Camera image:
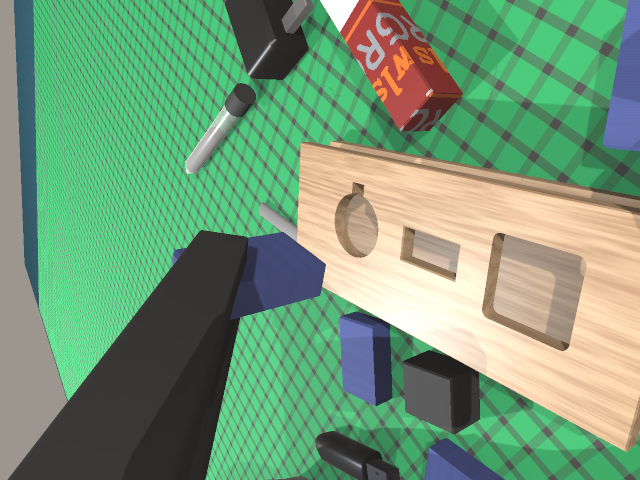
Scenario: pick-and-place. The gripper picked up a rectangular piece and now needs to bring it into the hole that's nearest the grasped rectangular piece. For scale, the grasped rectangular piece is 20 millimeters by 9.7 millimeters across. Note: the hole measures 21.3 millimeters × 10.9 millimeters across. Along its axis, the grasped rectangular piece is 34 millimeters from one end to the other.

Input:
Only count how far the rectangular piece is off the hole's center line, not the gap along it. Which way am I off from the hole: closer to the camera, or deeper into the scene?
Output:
Deeper into the scene.
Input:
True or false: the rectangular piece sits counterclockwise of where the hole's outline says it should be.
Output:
False.
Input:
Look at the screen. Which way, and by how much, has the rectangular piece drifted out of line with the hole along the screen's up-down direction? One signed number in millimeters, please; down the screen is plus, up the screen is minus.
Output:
-5.3 mm
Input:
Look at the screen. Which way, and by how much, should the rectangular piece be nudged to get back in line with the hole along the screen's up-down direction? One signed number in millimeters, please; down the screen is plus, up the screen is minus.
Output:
+5.3 mm
